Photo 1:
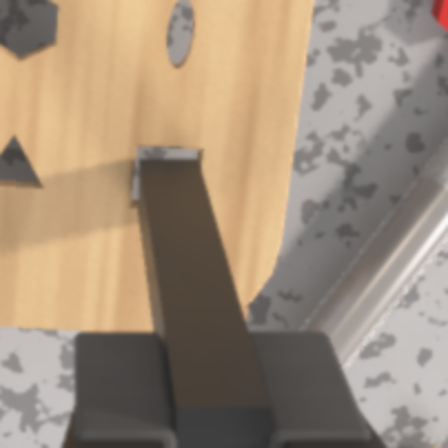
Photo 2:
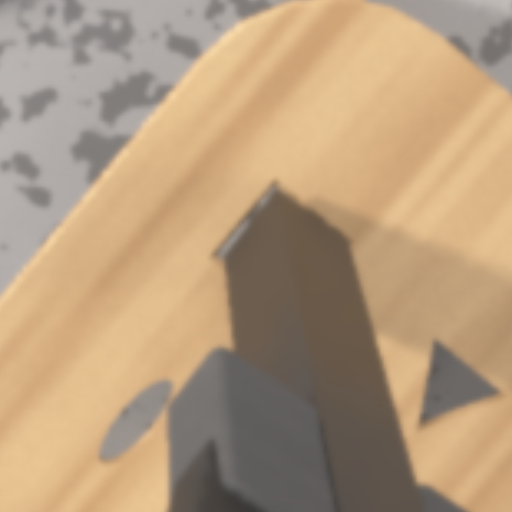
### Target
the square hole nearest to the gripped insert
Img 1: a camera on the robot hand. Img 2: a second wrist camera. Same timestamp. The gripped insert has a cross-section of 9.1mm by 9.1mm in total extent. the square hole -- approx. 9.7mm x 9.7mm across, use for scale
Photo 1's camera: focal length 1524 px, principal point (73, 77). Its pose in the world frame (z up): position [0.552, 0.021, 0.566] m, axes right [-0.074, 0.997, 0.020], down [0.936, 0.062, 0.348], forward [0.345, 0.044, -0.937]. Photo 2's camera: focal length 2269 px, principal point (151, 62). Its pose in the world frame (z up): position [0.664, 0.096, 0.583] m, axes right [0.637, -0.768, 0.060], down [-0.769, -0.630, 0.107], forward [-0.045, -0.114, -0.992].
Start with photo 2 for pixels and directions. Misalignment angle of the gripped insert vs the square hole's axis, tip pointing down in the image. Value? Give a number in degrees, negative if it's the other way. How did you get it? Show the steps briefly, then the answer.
Tip at (285, 246)
50 mm back along its center line: (320, 431)
If it were straight, that would be at (358, 362)
The difference has a component of 70.2 px down in the image
At about 11.99 px/mm, that's 70.2 / 11.99 = 5.9 mm
Its tail end leans asin(5.9 / 50) = 7° that way, so its tip points up in the image
So: -7

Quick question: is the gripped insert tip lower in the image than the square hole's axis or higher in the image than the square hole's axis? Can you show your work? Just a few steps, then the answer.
Tip at (285, 246), square hole at (281, 249)
Gap along the axis ≈ 1.9 mm
Pushed straight in, it lands at (283, 243)
Its miss has a component of 6.6 px up in the image
Scale that way ≈ 9.45 px/mm
Offset = 6.6 / 9.45 = 0.7 mm
So: Higher

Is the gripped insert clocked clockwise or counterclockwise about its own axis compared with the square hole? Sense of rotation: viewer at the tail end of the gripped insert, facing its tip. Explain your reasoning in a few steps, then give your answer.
Across its tip, its midline runs from (259, 280) to (311, 212)
Matched to the square hole, that would run from (256, 278) to (314, 214)
So it's rolled about 4° counterclockwise
So: Counterclockwise

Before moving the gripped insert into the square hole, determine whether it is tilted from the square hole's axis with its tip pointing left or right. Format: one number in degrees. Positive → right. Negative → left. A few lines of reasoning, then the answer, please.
Tip at (285, 246)
50 mm back along its center line: (320, 431)
If it were straight, that would be at (358, 362)
The difference has a component of 36.3 px left
At about 12.25 px/mm, that's 36.3 / 12.25 = 3.0 mm
Its tail end leans asin(3.0 / 50) = 3° that way, so its tip points right
So: +3
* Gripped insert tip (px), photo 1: (168, 187)
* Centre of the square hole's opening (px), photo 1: (165, 178)
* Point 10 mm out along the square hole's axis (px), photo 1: (170, 206)
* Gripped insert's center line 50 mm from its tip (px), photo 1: (193, 309)
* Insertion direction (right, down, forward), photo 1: [-0.02, -0.35, 0.94]
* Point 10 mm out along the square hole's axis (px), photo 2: (293, 268)
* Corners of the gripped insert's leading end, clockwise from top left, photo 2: (276, 187), (347, 237), (294, 305), (223, 256)
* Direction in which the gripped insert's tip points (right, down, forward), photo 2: [0.00, -0.22, 0.97]
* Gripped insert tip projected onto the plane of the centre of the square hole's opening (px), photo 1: (167, 182)
